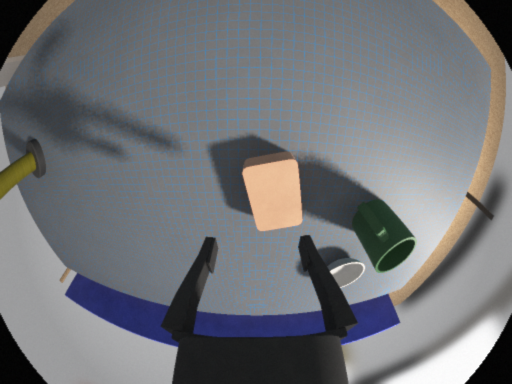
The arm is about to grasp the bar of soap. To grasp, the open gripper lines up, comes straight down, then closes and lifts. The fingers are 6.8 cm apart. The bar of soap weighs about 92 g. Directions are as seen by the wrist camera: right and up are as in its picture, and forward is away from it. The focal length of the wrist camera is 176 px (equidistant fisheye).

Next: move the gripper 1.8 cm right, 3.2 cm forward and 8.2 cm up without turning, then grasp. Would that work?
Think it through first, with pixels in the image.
Open fingertips: (241, 152) and (308, 151)
Their height above the table: 1.4 cm
Way in: clear.
The fingers overlap it by 1.1 cm from their tips.
They only catch its edge, so the first finger pushes it aside.
Answer: No.

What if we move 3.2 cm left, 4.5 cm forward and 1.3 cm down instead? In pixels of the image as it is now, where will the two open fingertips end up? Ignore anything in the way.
(198, 241) and (259, 242)

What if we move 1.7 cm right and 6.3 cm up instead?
(237, 165) and (319, 165)
